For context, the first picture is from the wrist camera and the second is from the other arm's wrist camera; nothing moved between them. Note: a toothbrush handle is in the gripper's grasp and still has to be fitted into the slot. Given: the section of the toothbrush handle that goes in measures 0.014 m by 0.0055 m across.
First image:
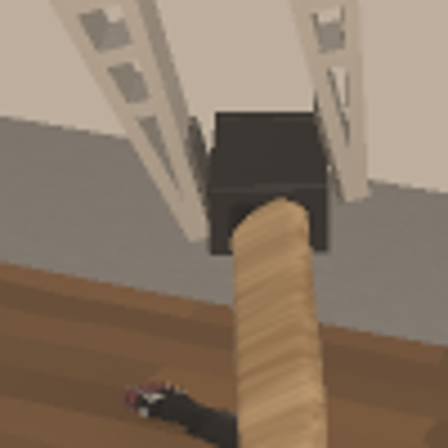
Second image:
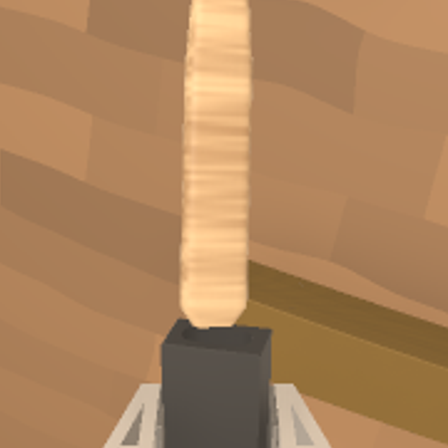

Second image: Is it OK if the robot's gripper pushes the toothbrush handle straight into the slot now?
No. Swing the toothbrush handle's tail end 15.4° to the near side, pivoting on its leading end. Roll it 30.3° clockwise, as seen from its tail end. Shift the toothbrush handle 1 mm right and 3 mm to the far side. Then slide it straight in.

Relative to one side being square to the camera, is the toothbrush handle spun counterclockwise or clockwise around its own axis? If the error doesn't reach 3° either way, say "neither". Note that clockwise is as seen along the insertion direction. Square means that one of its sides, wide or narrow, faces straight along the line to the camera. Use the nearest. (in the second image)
Counterclockwise
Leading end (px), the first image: [268, 213]
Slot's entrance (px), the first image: [268, 221]
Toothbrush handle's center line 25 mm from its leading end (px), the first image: [274, 310]
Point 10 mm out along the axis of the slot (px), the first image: [268, 244]
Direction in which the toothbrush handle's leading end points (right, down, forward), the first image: [-0.06, -0.57, 0.82]
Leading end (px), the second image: [213, 325]
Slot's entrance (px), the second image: [217, 335]
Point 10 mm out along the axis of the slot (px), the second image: [217, 293]
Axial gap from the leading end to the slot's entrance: 4 mm
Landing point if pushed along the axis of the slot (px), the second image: [213, 342]
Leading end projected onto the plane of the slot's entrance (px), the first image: [268, 204]

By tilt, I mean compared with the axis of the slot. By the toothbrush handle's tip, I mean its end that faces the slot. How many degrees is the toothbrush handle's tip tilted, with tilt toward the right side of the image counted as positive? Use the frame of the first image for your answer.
-3.2°

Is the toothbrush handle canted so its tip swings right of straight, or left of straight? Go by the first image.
Left
